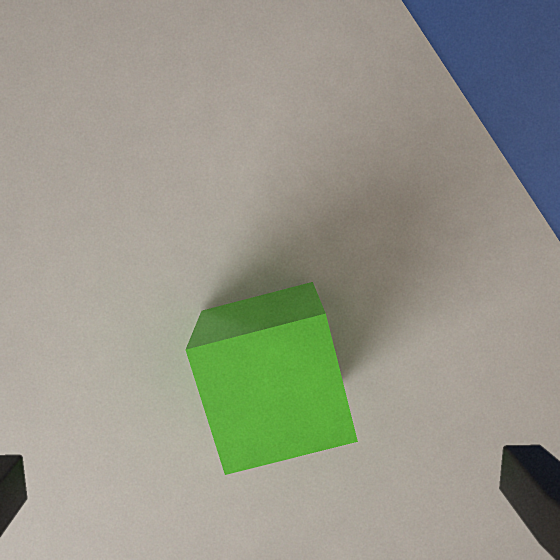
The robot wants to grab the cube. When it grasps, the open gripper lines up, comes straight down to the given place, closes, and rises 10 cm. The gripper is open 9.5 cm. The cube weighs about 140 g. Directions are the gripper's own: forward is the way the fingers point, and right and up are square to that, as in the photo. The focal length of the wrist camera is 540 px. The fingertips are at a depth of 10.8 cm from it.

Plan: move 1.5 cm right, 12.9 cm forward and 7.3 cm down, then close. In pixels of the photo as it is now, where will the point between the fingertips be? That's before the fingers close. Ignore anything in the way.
[298, 457]

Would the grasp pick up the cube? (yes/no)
no

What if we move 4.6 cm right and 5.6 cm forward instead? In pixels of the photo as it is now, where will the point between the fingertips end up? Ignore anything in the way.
[418, 366]

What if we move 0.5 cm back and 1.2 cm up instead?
[265, 430]
